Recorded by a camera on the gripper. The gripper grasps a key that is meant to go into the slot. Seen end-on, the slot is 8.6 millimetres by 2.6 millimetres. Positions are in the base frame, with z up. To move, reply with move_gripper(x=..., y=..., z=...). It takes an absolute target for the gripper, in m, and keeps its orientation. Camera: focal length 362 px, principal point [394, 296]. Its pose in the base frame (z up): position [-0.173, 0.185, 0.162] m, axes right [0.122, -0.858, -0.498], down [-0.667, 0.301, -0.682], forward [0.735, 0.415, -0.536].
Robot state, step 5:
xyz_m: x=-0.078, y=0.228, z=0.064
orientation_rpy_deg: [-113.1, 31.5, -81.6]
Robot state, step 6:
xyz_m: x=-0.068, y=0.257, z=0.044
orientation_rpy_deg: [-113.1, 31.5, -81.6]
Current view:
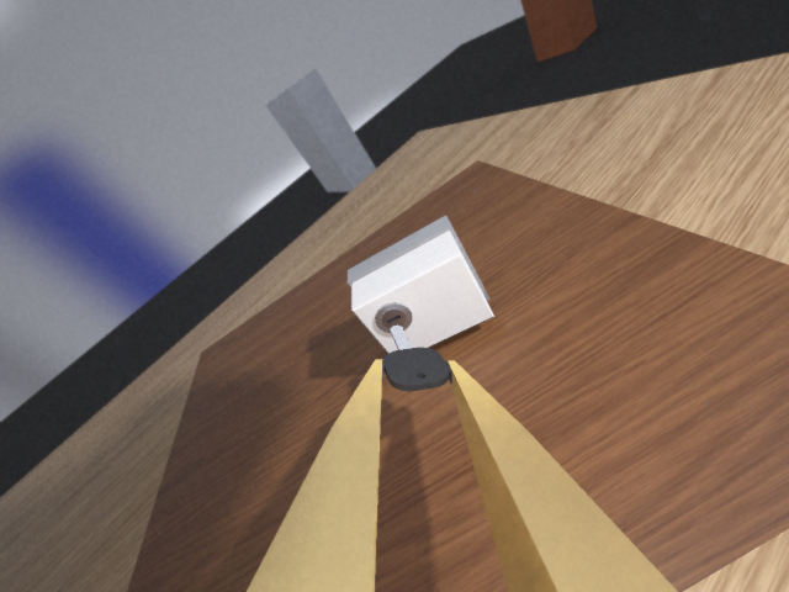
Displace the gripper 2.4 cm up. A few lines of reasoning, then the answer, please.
Now at x=-0.068, y=0.257, z=0.044
Move by x=0.000, y=0.000, z=0.024
x: -0.068 + 0.000 = -0.068
y: 0.257 + 0.000 = 0.257
z: 0.044 + 0.024 = 0.068
Final answer: move_gripper(x=-0.068, y=0.257, z=0.068)
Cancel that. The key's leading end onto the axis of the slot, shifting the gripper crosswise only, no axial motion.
move_gripper(x=-0.068, y=0.258, z=0.044)
